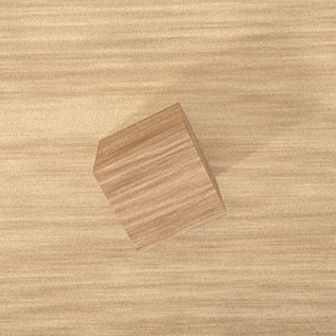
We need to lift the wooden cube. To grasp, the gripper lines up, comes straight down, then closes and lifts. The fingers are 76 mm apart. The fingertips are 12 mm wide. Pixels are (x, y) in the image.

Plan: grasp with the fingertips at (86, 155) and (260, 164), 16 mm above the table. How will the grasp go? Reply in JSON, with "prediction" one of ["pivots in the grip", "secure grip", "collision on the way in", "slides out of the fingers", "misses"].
{"prediction": "secure grip"}
